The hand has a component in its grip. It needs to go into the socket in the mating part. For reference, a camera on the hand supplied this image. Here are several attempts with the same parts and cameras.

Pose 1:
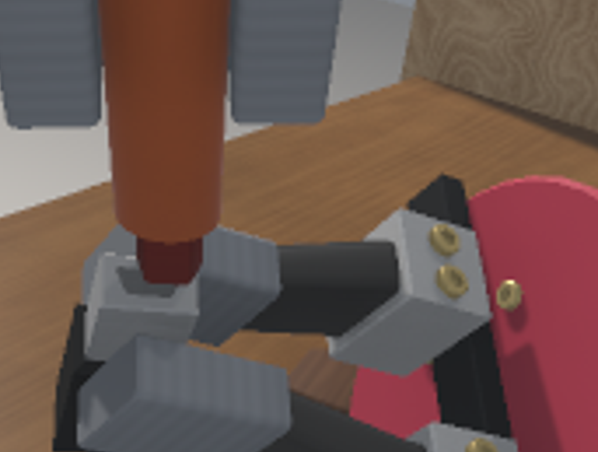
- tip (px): [168, 272]

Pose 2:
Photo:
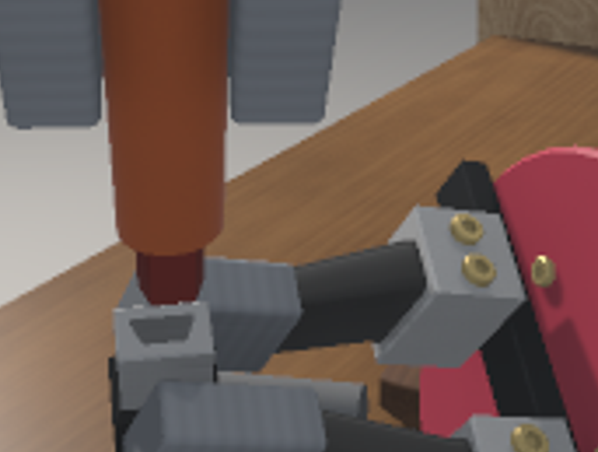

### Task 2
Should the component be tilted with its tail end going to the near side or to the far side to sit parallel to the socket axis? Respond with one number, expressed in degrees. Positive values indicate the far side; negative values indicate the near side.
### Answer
-5
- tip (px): [172, 292]

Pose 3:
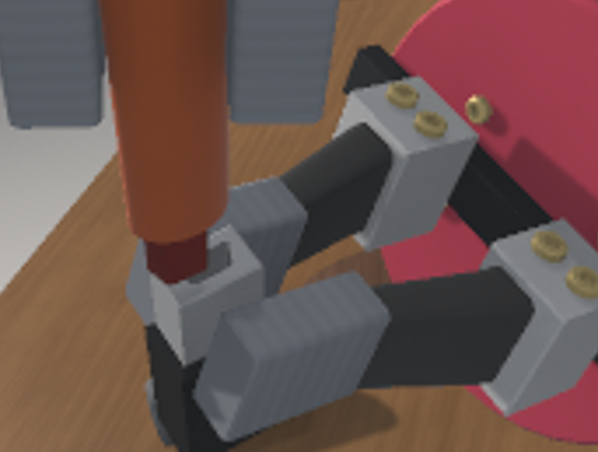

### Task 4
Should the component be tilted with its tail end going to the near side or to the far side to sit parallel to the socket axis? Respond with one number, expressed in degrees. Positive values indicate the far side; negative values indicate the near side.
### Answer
4
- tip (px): [182, 267]

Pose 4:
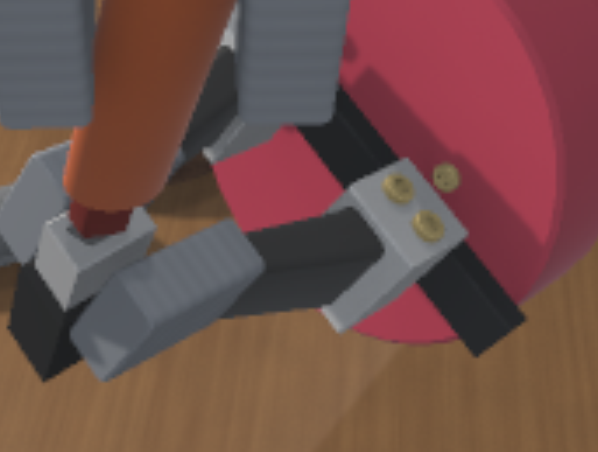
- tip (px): [101, 223]

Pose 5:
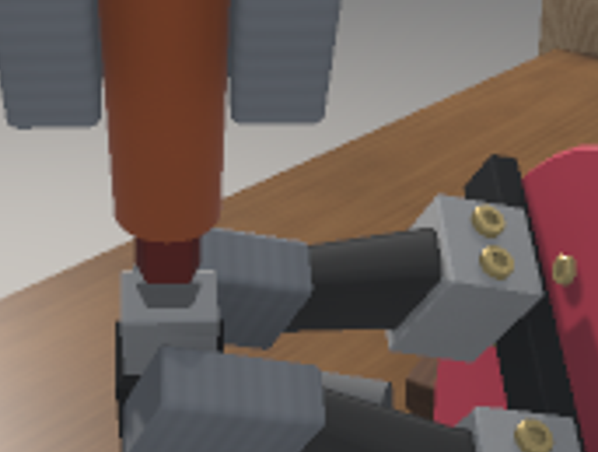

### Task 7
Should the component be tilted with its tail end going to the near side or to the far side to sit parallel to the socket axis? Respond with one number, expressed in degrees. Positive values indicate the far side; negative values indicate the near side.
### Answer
0
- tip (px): [168, 272]

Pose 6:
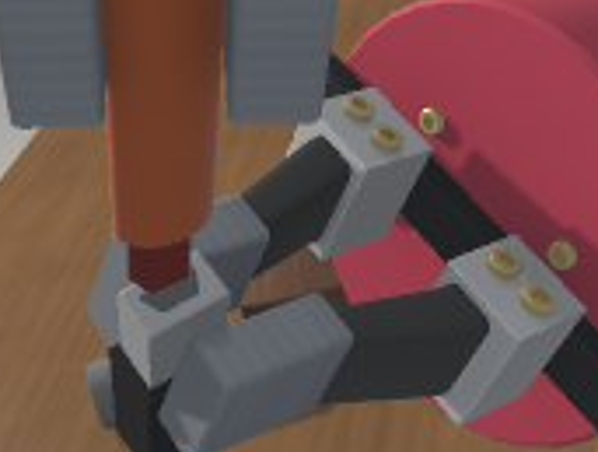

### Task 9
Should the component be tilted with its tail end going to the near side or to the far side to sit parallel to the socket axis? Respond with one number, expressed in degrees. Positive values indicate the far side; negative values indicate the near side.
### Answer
-1
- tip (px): [163, 275]

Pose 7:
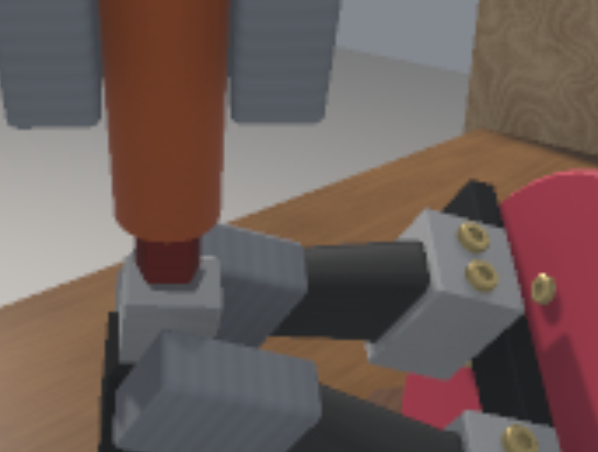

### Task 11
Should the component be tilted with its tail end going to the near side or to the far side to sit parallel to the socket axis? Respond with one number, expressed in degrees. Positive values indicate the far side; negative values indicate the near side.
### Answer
4
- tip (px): [168, 272]
